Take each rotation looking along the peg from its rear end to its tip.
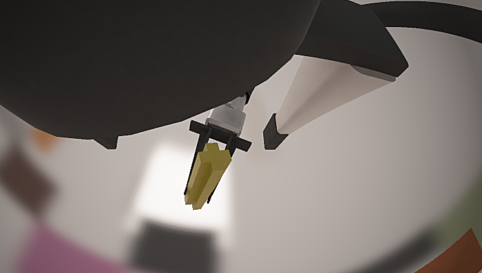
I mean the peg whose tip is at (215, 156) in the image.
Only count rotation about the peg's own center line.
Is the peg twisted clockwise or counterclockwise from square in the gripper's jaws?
Clockwise

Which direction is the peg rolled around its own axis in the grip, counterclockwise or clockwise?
Clockwise
